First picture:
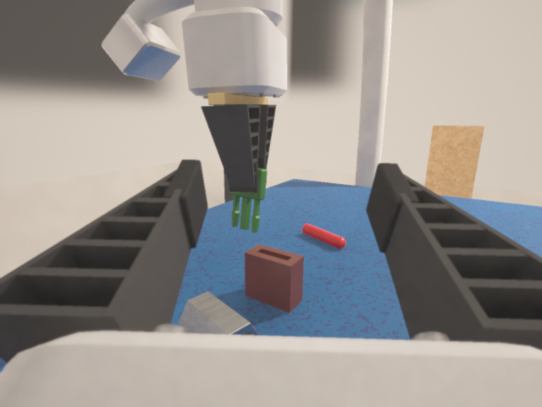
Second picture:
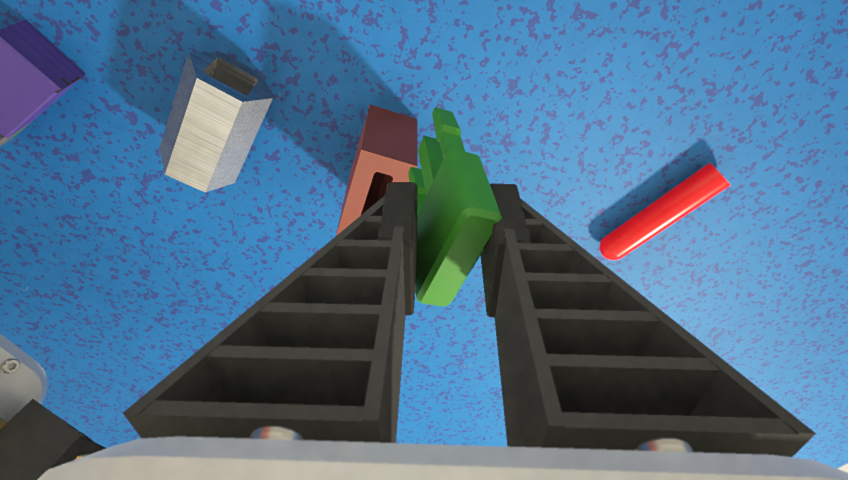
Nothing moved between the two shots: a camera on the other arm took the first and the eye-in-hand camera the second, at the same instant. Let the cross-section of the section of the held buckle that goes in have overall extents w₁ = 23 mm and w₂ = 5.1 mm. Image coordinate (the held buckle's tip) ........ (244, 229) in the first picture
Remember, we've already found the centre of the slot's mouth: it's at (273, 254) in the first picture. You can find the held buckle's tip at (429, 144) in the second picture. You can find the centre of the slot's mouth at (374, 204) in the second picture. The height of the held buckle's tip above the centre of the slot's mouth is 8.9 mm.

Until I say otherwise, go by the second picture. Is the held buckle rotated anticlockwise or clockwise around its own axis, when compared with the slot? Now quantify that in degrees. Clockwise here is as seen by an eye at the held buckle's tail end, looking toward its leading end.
1 degree clockwise
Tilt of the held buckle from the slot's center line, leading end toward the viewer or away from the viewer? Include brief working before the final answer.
If it were straight, the held buckle would be seen about 28° from end-on
It's seen about 32° from end-on
Its tail end leans 32 - 28 = 4° away from the viewer, so its leading end points toward the viewer
Answer: Toward
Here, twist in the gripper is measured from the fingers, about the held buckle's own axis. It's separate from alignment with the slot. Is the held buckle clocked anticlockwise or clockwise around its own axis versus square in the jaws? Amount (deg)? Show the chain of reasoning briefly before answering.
Across its leading end, its midline runs from (420, 141) to (438, 146)
Square in the fingers, that would run from (419, 144) to (439, 143)
So it's rolled about 20° clockwise
Answer: 20 degrees clockwise
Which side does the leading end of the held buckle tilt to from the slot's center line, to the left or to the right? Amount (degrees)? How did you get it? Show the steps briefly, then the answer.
Leading end at (429, 144)
30 mm back along its center line: (446, 217)
If it were straight, that would be at (432, 211)
The difference has a component of 14.1 px to the right
At about 4.64 px/mm, that's 14.1 / 4.64 = 3.0 mm
Its tail end leans asin(3.0 / 30) = 6° that way, so its leading end points to the left
Answer: 6 degrees left
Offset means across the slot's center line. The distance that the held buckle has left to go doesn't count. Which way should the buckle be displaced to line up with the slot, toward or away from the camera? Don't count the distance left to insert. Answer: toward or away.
away
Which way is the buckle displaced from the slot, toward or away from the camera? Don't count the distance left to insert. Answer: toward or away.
toward
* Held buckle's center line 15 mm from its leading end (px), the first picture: (246, 208)
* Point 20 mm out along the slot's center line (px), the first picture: (274, 225)
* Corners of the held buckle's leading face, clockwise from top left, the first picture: (231, 226), (235, 225), (258, 231), (253, 233)
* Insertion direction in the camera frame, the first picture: [-0.01, 0.97, 0.25]
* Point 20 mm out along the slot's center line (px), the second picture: (368, 245)
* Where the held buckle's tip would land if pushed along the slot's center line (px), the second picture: (428, 128)
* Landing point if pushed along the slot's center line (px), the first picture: (244, 240)
